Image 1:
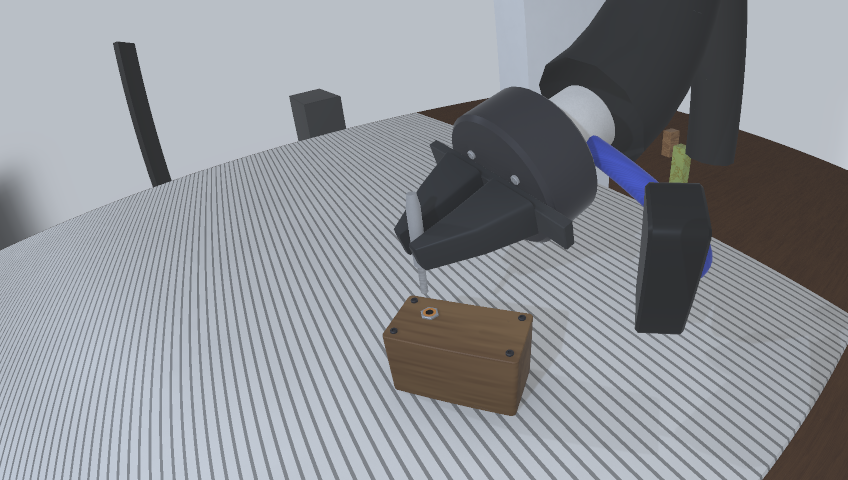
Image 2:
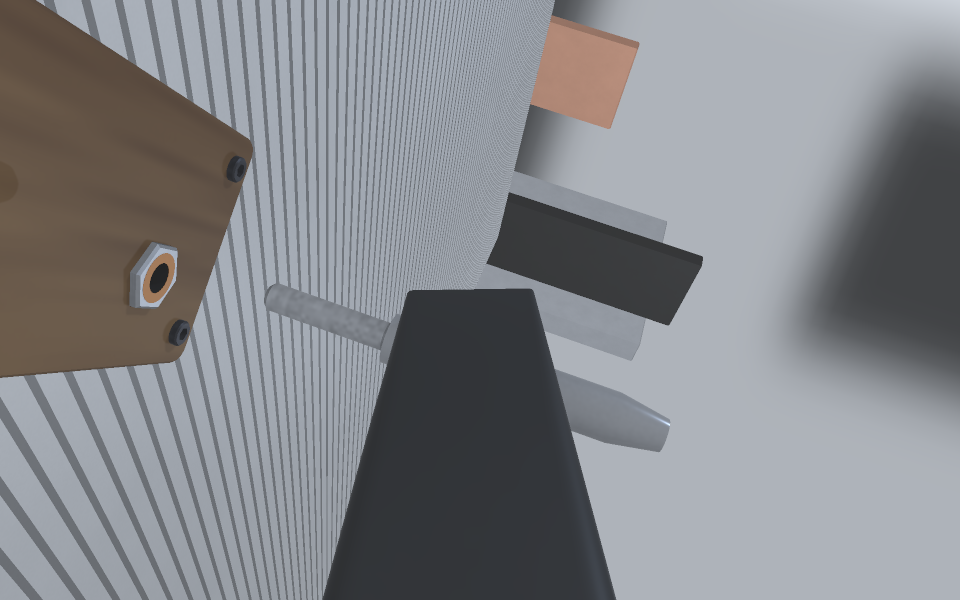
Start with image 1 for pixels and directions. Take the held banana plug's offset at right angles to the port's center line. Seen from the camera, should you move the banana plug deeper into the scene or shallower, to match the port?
Deeper

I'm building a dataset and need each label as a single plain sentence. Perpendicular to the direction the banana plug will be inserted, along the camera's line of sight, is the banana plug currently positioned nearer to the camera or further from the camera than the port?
It is positioned nearer to the camera.

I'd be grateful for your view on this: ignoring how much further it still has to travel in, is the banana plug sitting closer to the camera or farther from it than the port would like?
closer

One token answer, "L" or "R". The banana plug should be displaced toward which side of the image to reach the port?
R
